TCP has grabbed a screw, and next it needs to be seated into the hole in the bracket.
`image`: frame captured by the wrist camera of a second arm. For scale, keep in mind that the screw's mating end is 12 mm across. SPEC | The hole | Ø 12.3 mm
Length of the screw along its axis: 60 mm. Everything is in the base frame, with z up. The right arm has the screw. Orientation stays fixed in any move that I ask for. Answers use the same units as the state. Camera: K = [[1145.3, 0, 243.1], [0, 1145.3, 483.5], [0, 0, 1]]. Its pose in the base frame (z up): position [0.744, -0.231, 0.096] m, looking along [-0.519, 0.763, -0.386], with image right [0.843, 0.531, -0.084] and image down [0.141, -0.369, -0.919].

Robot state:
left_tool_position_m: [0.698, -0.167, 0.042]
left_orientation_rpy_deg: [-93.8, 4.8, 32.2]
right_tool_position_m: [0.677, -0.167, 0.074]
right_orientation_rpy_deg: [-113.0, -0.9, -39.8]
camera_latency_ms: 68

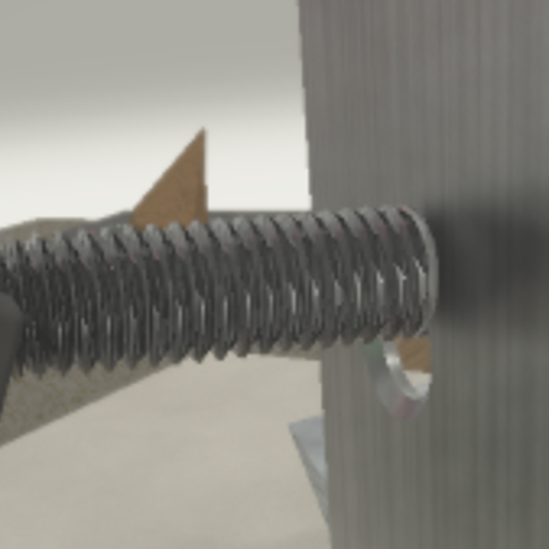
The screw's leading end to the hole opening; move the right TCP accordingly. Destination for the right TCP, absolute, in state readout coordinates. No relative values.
[0.672, -0.161, 0.066]

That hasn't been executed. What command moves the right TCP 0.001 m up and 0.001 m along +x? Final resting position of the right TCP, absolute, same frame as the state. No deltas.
[0.678, -0.167, 0.075]

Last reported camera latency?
68 ms
